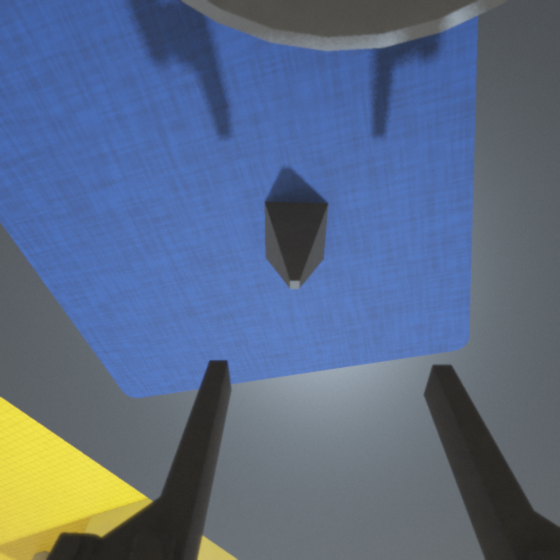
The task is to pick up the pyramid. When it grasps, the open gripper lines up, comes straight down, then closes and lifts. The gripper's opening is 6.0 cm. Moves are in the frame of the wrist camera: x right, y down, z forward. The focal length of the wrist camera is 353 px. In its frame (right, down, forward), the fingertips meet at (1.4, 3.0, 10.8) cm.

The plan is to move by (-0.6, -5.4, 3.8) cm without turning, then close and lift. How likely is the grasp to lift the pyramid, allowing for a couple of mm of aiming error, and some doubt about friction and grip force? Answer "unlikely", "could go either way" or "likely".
unlikely
